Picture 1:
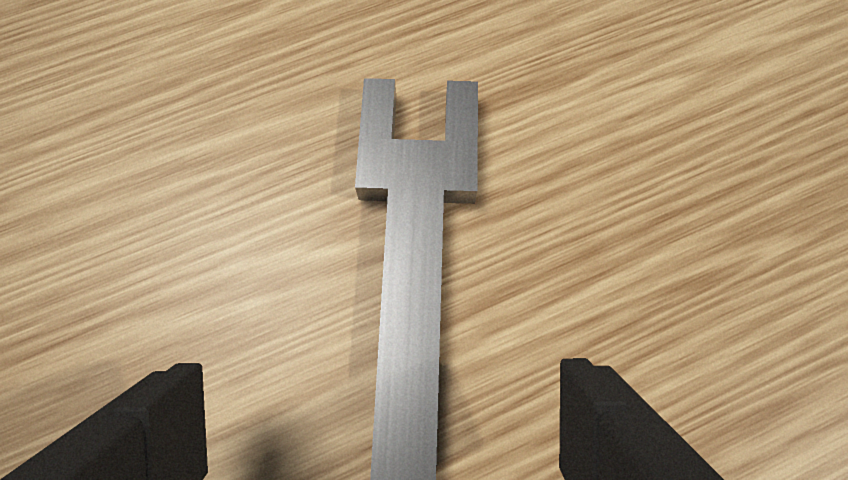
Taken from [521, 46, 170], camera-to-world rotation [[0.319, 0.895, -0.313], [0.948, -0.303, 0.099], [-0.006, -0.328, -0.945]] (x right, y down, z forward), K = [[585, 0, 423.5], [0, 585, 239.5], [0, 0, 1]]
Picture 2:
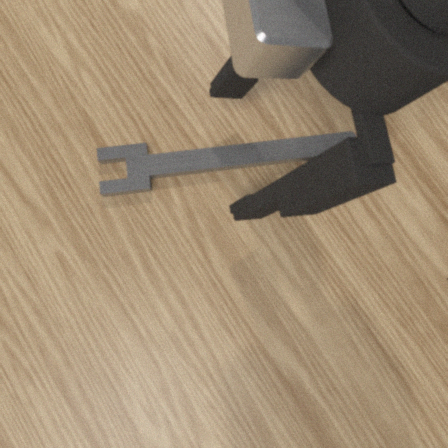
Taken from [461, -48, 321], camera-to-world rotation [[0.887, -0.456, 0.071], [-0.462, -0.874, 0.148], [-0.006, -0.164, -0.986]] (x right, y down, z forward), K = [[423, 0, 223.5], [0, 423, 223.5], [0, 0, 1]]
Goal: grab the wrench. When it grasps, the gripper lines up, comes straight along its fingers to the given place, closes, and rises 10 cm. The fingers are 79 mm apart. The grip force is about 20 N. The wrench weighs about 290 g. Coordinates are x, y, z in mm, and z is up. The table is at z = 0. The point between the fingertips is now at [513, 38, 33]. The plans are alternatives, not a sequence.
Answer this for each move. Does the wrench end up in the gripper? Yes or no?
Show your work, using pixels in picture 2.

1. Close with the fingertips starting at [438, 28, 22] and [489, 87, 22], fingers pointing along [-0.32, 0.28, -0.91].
Open fingertips: [149, 214] and [176, 113]
Their height above the table: 22 mm
Way in: clear.
Between the pads: nothing. They close 8 mm short of it.
Answer: No

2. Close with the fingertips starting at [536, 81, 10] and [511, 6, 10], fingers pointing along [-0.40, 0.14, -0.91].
Open fingertips: [235, 100] and [252, 198]
Their height above the table: 10 mm
Way in: clear.
The fingers overlap it by 5 mm from their tips.
Width at the pads: 16 mm
Once gripped, the pads press on it head-on.
Weight: about 290 g
Center of mass: [216, 159]
The pads can hold that.
Answer: Yes

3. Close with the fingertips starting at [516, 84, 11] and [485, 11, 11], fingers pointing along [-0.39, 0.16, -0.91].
Open fingertips: [210, 108] and [218, 207]
Their height above the table: 11 mm
Way in: clear.
The fingers overlap it by 5 mm from their tips.
Width at the pads: 16 mm
Once gripped, the pads press on it head-on.
Weight: about 290 g
Center of mass: [216, 159]
The pads can hold that.
Answer: Yes

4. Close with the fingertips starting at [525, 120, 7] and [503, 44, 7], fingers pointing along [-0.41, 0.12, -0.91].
Open fingertips: [201, 68] and [220, 161]
Their height above the table: 7 mm
Way in: a finger hits the wrench at [239, 157].
Answer: No

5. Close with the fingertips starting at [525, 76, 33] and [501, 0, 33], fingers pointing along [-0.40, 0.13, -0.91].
Open fingertips: [226, 98] and [245, 203]
Their height above the table: 33 mm
Way in: clear.
Between the pads: nothing. They close 20 mm short of it.
Answer: No
